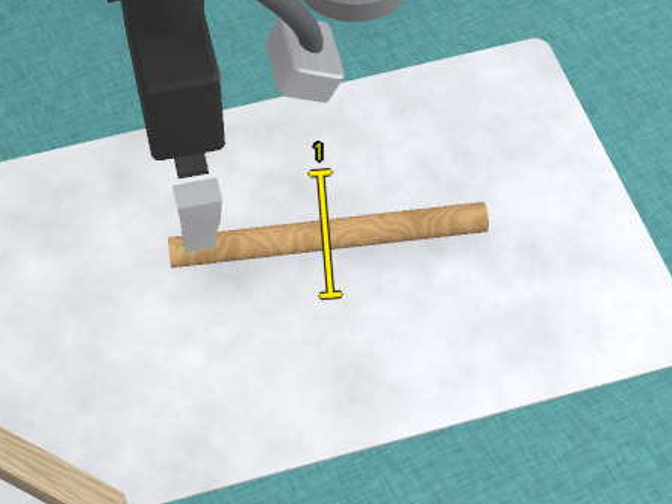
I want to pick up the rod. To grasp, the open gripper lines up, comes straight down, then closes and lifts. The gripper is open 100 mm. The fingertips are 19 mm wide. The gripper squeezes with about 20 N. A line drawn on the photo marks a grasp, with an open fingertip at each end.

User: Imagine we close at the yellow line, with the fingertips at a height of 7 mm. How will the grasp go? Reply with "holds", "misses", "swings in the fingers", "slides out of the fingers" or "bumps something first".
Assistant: holds
